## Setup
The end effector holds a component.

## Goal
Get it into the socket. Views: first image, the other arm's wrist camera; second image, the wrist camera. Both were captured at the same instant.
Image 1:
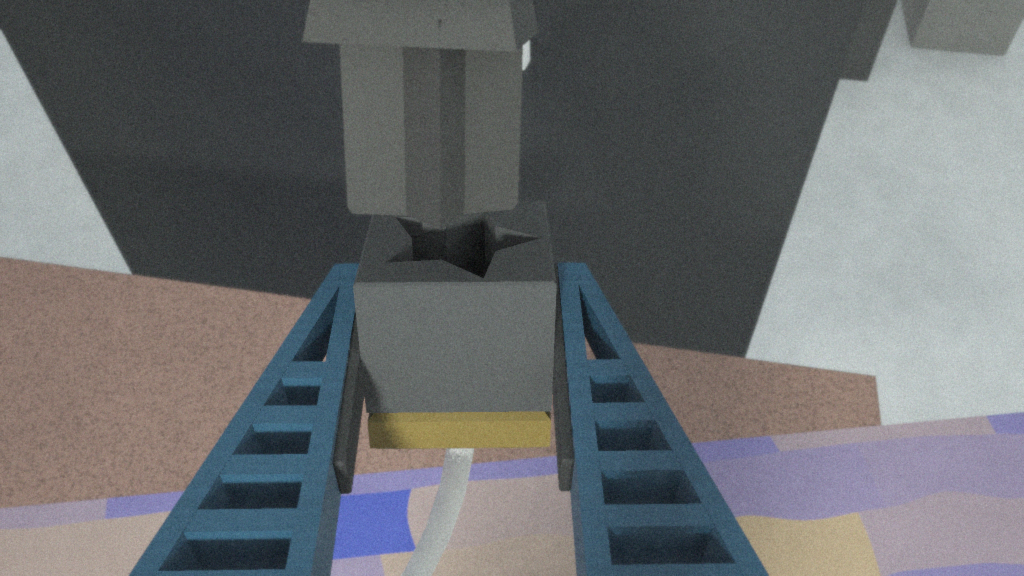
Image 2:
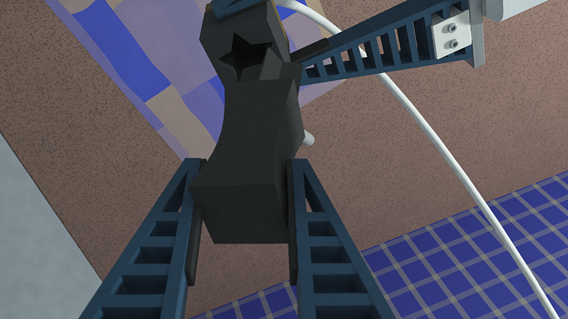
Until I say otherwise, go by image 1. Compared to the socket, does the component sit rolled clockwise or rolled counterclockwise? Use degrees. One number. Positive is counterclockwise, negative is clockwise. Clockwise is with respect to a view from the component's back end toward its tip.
-9
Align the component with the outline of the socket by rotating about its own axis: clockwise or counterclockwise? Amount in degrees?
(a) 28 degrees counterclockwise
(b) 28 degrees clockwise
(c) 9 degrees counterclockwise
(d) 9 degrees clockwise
c
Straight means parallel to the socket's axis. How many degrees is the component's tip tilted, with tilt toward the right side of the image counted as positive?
-2°
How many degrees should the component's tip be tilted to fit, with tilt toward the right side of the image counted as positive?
2°
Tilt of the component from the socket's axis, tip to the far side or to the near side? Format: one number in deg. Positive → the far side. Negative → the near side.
-9
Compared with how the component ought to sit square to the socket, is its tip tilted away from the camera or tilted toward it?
Toward it
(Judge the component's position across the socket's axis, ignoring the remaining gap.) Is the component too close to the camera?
Yes.
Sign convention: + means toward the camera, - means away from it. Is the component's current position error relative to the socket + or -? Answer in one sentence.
The error is +.
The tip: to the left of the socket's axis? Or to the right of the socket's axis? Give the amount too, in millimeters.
3.6 mm left
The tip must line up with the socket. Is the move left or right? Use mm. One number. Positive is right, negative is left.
+3.6
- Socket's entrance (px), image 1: [458, 238]
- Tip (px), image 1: [431, 203]
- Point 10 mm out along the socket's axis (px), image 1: [456, 177]
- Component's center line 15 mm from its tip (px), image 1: [430, 91]
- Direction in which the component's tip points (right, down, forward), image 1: [-0.03, 0.92, 0.38]
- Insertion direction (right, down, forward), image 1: [-0.01, 0.86, 0.52]
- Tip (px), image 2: [275, 73]
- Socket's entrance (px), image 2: [247, 60]
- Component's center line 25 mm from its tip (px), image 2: [264, 117]
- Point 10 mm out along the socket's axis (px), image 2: [246, 74]
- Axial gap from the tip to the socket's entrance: 10.5 mm
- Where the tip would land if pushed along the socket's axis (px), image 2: [274, 58]
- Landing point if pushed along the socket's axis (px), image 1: [434, 271]
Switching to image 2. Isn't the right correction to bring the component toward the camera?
No
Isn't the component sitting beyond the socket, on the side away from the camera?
No
